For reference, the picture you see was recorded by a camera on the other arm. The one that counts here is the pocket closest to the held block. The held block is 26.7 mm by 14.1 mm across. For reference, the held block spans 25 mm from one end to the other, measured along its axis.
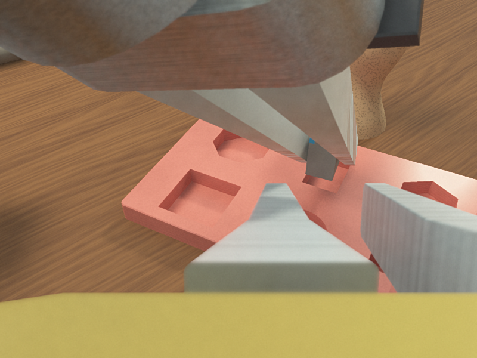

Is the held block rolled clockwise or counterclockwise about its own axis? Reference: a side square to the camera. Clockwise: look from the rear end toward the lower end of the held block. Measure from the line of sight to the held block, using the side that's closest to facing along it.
Clockwise

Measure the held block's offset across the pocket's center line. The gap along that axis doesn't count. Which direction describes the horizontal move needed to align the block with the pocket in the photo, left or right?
Right

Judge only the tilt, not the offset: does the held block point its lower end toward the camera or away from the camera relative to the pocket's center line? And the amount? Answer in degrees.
Away, 1°

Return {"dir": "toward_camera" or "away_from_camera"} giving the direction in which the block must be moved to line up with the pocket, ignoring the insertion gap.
{"dir": "away_from_camera"}

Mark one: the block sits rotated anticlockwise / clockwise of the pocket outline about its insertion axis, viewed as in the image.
anticlockwise

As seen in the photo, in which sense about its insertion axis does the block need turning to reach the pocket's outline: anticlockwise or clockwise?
clockwise
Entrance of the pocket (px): (328, 169)
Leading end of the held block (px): (325, 162)
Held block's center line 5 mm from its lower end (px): (326, 155)
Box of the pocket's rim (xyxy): [301, 148, 353, 193]
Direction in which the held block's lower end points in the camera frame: [0.02, 0.71, 0.70]
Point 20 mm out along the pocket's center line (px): (333, 142)
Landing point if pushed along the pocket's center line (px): (321, 183)
